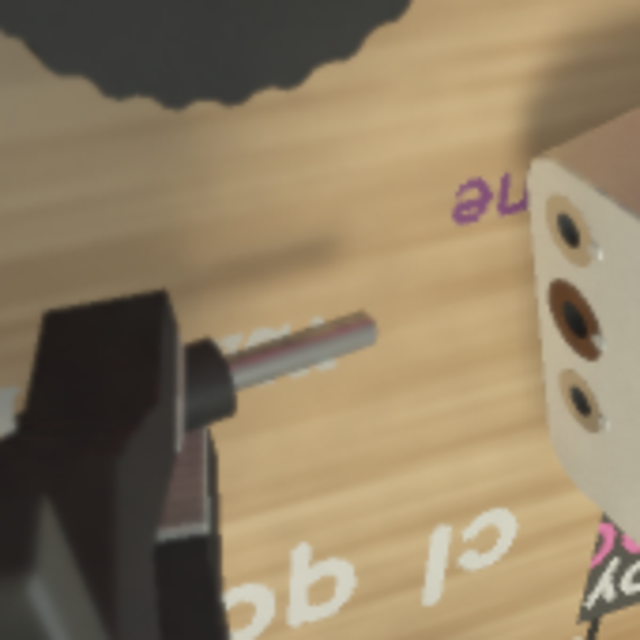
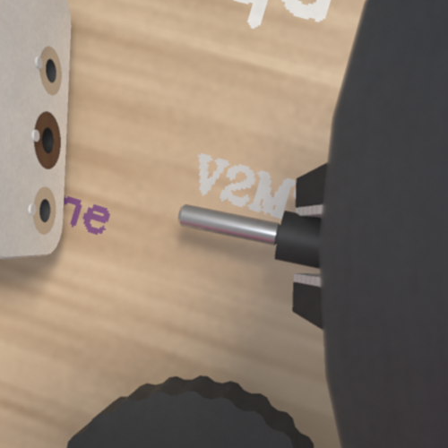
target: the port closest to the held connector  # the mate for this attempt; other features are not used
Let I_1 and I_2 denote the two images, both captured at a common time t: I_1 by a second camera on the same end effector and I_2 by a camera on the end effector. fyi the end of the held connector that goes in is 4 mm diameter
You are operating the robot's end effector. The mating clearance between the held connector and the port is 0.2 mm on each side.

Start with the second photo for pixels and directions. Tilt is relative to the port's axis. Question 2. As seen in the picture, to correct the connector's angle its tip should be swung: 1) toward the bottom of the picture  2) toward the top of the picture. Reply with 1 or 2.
1
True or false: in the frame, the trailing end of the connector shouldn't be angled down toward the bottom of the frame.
True
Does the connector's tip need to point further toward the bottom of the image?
Yes
